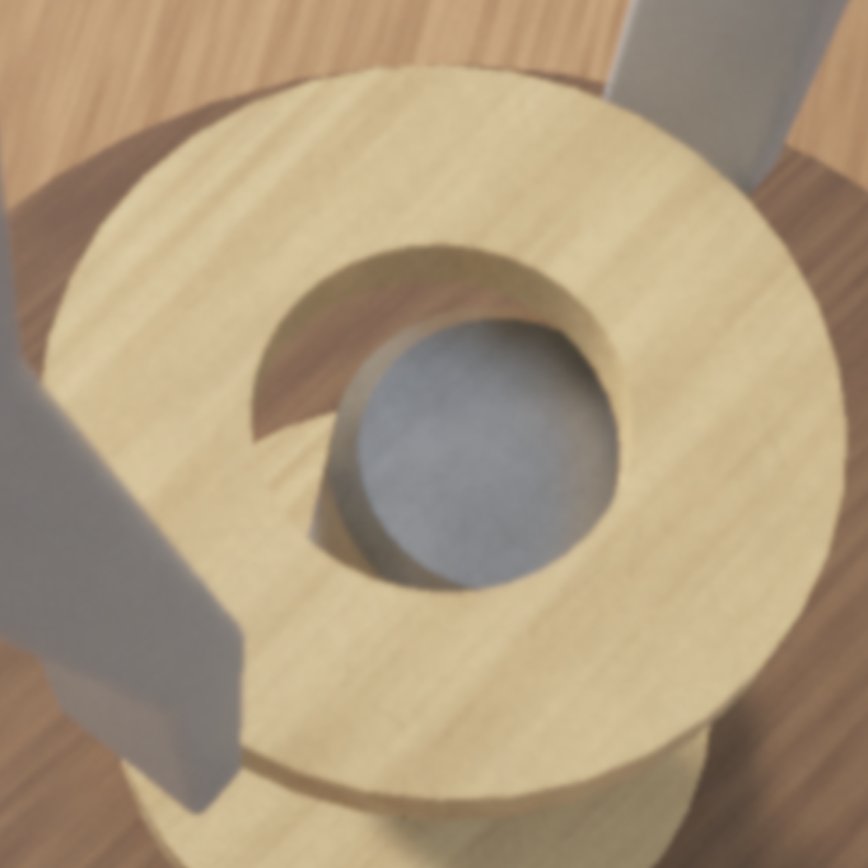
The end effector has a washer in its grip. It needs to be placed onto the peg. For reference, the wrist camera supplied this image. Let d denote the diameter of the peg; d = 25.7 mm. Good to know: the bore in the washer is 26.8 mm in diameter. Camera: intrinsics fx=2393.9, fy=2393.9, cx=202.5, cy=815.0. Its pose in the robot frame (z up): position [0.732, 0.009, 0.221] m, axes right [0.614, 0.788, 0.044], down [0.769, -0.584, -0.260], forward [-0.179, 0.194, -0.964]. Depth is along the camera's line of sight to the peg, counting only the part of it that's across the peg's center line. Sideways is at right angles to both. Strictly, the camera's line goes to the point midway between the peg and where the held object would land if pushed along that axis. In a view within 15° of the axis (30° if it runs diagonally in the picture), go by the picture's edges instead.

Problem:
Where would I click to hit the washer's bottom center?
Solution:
(434, 448)
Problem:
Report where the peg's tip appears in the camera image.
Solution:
(507, 453)
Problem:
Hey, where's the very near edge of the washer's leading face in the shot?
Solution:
(302, 796)
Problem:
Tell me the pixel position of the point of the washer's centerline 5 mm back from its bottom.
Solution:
(441, 416)
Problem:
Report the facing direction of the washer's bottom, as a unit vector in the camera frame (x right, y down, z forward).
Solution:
[0.00, 0.29, 0.96]
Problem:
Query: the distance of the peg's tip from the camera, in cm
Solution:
17.7 cm
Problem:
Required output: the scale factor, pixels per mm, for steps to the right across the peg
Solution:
13.8
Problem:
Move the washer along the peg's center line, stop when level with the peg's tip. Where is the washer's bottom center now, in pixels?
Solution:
(431, 457)
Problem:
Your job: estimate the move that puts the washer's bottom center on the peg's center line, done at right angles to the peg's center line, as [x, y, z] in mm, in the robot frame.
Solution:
[3.1, 4.6, 0.0]
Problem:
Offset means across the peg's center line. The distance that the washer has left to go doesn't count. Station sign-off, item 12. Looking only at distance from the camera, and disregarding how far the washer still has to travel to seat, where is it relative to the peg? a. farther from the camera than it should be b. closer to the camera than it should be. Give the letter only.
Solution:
b
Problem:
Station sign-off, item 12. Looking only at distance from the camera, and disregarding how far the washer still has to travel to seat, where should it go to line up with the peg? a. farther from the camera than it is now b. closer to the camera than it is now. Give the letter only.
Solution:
a
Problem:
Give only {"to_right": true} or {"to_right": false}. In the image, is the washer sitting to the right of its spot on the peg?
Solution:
{"to_right": false}
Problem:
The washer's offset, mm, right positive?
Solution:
-5 mm
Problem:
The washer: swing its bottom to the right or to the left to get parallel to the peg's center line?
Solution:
left
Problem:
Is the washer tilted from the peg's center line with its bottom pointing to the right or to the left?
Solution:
right
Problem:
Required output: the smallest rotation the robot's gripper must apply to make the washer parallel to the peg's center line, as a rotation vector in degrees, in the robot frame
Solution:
[-1, 3, 0]
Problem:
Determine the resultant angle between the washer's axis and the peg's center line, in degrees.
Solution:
3 degrees
